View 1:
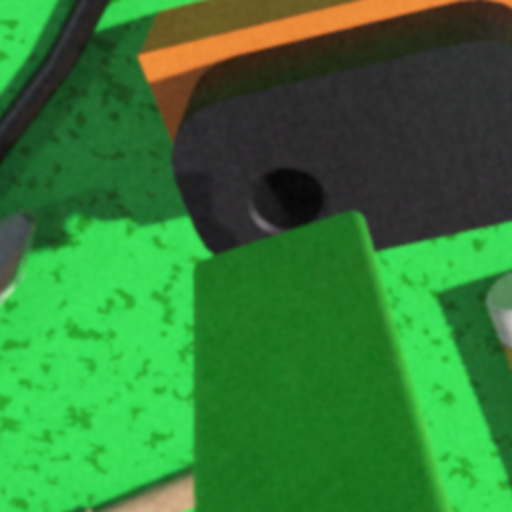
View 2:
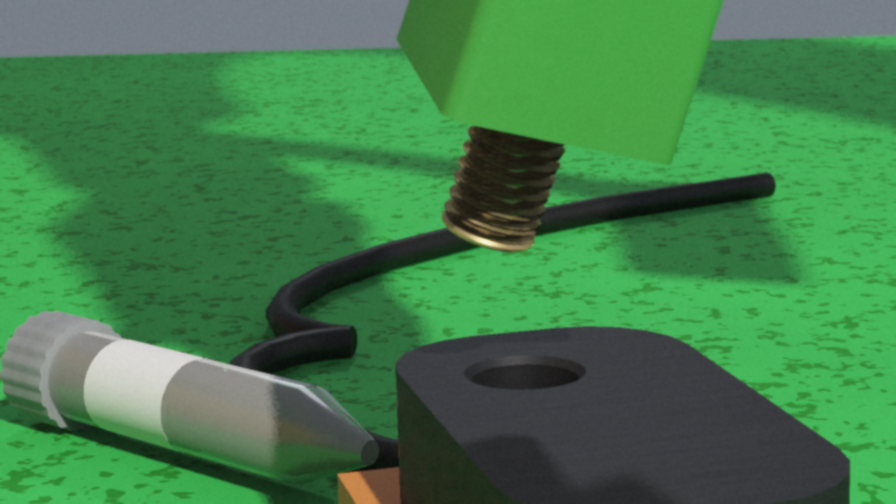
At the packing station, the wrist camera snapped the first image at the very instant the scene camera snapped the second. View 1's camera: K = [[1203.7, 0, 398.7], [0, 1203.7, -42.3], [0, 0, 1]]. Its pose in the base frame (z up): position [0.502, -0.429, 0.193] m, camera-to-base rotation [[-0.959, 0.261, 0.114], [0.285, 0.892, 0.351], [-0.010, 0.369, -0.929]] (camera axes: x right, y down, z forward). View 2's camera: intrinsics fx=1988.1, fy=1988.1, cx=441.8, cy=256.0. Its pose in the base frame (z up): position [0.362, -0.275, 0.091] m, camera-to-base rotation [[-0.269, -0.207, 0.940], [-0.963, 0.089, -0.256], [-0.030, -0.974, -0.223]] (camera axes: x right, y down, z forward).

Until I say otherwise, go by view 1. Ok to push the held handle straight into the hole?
Not yet. Swing the held handle's tail end 5° to the left and 20° away from the viewer, pivoting on its tip. Shift the held handle 3.1 mm to the left and 3.1 mm toward the viewer. Then push it straight in.
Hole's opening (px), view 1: (287, 202)
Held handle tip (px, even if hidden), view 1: (295, 283)
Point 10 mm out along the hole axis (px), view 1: (280, 240)
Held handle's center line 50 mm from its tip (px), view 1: (320, 438)
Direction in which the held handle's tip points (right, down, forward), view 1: [-0.14, -0.05, 0.99]
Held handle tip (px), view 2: (486, 231)
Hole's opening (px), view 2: (524, 372)
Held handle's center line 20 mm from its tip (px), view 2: (547, 46)
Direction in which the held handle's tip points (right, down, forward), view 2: [-0.28, 0.89, 0.36]
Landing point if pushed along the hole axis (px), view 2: (490, 379)
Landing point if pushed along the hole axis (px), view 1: (304, 221)
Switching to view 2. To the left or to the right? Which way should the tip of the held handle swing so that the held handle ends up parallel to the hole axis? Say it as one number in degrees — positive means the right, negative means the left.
18
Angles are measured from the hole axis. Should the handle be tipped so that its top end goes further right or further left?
left
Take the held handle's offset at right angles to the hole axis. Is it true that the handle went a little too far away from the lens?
No
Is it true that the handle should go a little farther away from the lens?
Yes
